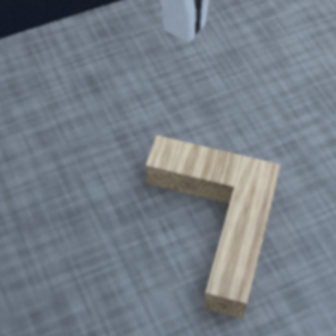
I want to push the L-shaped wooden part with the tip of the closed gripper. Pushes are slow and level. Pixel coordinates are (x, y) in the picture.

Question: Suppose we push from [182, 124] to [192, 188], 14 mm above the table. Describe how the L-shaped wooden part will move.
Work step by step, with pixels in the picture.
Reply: In the picture, it goes mostly down.
The center of mass is at [224, 209].
The push's line passes left of the center of mass.
Pushing down, left of the center of mass, turns it counterclockwise.
Answer: It slides, and turns counterclockwise by about 20° (seen from above).
